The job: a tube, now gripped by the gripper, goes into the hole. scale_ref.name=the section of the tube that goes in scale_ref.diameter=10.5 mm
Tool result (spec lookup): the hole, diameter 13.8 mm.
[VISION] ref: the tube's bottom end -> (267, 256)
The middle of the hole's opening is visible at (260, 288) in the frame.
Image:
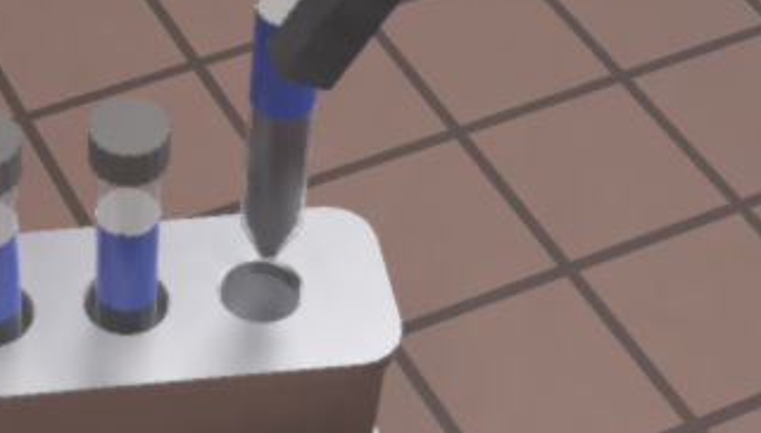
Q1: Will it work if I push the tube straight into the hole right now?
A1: Yes. It's lined up and straight, so push it straight in.
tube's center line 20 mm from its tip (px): (275, 175)
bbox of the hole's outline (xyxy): [220, 258, 300, 320]
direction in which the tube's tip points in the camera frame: [0.02, 0.70, 0.71]
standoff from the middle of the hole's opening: 8 mm
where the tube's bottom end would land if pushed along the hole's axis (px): (264, 288)
